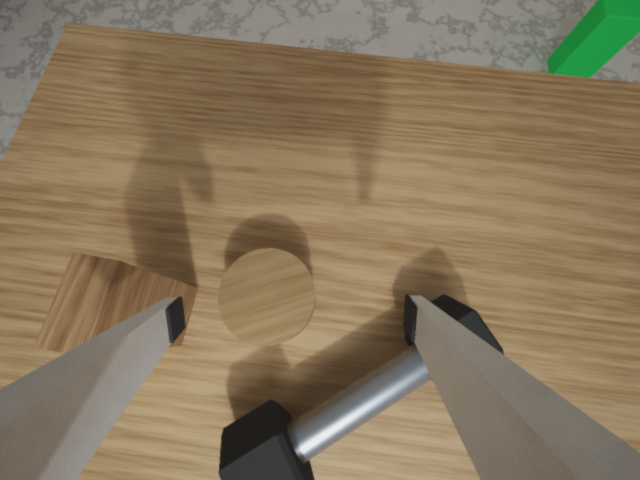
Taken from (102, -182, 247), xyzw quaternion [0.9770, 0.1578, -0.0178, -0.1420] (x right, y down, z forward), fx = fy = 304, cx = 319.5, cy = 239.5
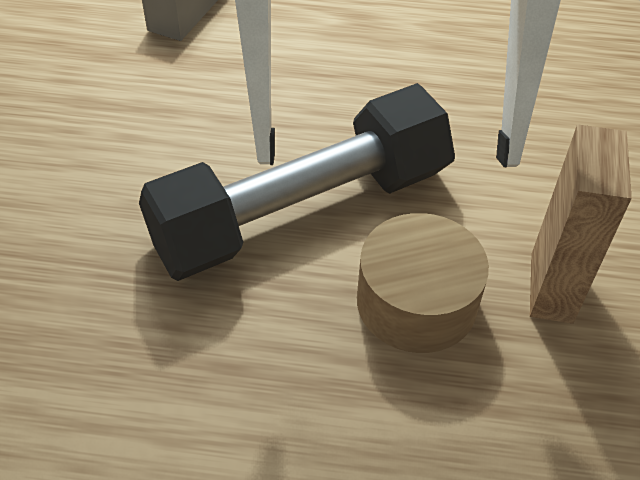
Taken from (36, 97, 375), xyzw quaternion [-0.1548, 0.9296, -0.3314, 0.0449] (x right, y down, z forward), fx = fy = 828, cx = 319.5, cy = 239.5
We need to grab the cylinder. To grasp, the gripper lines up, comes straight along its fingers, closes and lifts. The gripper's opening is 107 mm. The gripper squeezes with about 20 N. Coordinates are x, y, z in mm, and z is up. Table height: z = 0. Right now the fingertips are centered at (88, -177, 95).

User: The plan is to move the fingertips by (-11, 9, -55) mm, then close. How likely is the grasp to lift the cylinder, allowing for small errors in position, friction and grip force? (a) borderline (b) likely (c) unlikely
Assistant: a

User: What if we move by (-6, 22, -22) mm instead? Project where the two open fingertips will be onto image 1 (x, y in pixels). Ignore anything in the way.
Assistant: (207, 273) and (392, 272)

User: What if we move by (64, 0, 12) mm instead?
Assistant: (308, 358) and (553, 355)
